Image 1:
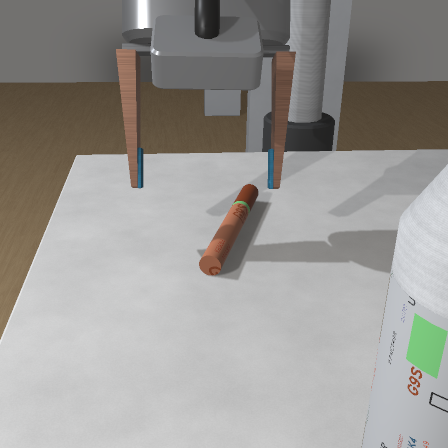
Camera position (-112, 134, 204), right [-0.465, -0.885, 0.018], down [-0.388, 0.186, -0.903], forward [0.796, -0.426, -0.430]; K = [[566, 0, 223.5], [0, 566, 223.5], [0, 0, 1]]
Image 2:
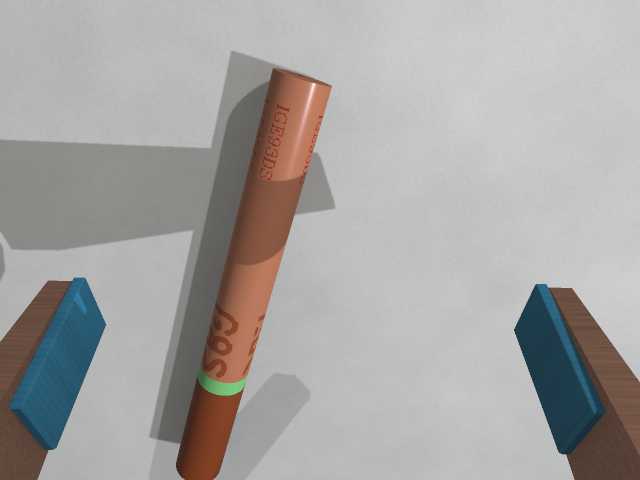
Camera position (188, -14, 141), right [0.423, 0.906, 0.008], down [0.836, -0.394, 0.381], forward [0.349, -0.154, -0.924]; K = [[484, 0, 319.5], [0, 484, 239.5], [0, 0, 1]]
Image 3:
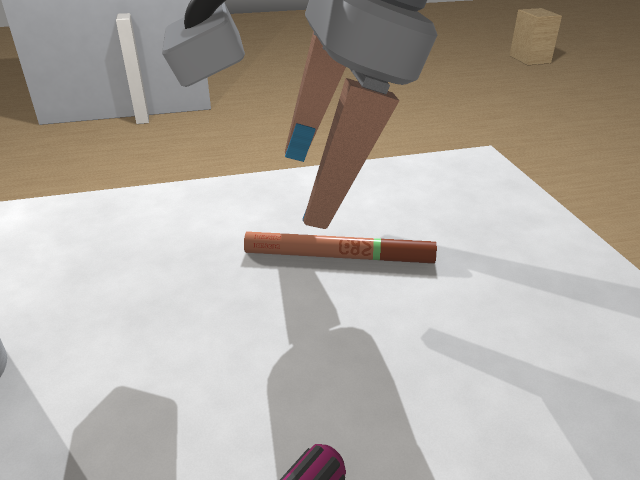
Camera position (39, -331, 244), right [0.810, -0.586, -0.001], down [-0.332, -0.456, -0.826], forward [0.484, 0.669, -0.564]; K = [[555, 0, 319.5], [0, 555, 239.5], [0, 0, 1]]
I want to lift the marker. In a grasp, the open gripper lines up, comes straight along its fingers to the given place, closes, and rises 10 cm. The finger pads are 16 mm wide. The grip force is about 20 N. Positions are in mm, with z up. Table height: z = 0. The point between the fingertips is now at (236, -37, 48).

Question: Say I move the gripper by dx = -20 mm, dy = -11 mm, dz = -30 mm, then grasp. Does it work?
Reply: No

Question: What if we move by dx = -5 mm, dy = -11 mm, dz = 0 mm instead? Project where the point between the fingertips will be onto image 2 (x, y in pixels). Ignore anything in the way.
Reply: (254, 305)

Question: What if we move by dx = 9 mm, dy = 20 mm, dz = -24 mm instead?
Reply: (397, 257)
